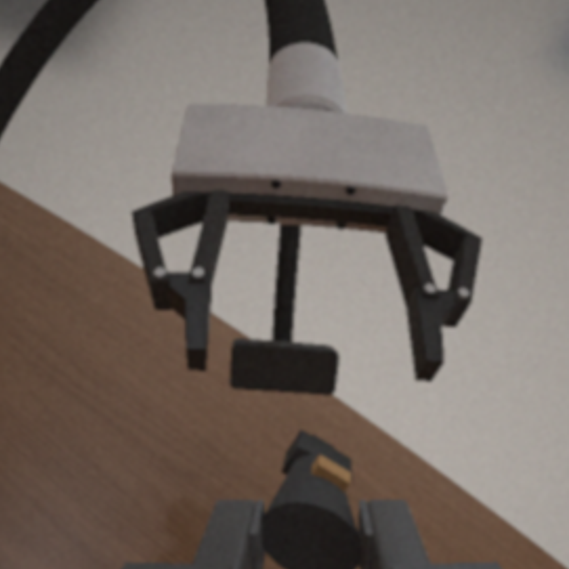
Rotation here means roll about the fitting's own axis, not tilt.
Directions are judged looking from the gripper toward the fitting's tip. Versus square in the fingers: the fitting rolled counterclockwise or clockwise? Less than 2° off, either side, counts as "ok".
Clockwise
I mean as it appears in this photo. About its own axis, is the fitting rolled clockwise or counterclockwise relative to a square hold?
Clockwise
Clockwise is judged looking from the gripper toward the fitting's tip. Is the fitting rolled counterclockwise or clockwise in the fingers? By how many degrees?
Clockwise, 32°
